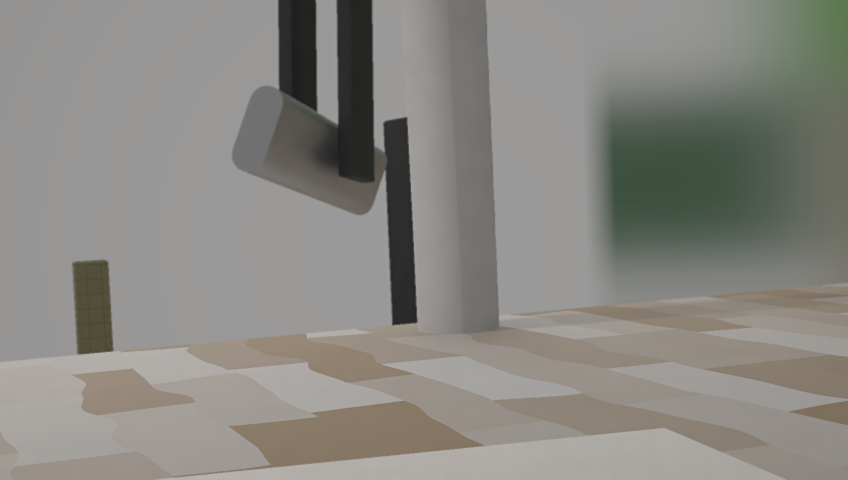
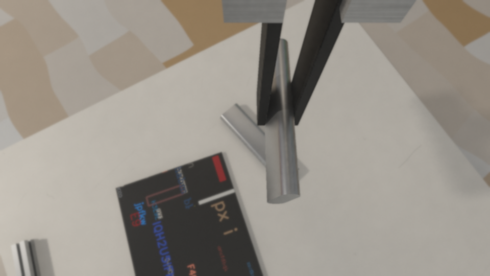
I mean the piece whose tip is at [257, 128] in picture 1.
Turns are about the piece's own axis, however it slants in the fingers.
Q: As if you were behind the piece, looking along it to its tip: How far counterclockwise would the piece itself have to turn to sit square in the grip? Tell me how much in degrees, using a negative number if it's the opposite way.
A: -19

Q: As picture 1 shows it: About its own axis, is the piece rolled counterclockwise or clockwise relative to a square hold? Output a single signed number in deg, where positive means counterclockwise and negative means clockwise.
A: -19
